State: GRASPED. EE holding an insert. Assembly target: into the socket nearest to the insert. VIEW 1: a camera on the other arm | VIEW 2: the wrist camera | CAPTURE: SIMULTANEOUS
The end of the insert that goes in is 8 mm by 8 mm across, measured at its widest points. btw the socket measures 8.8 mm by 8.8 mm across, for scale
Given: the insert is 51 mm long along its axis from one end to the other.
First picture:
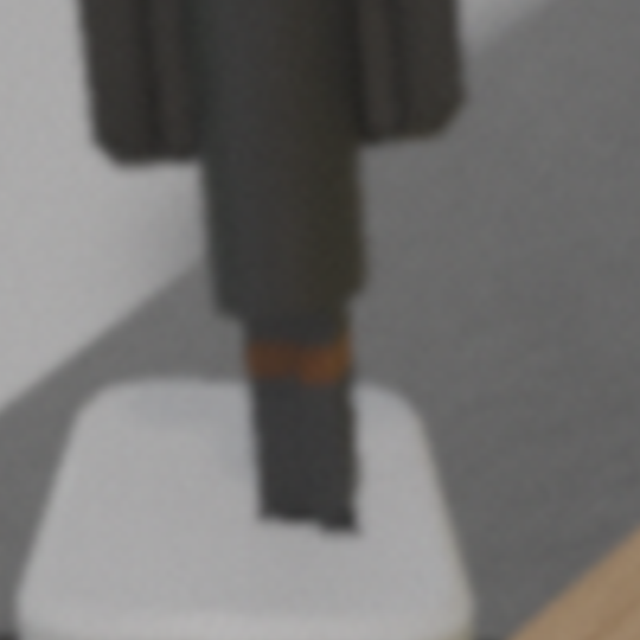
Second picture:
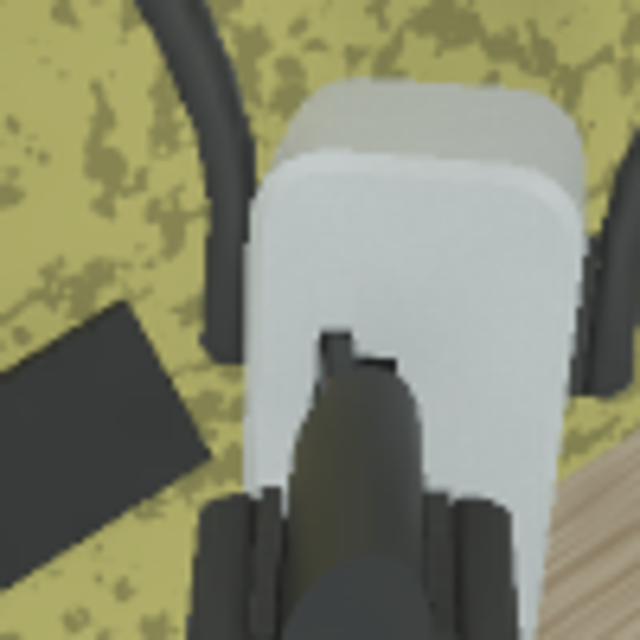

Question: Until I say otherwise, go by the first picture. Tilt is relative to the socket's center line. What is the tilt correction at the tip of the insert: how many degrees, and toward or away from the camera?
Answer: 2° away from the camera

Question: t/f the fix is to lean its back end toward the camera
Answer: true

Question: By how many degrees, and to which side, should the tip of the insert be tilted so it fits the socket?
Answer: 6° to the left

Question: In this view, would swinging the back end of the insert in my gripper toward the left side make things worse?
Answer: Yes

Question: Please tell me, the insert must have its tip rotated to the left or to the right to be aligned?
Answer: To the left.
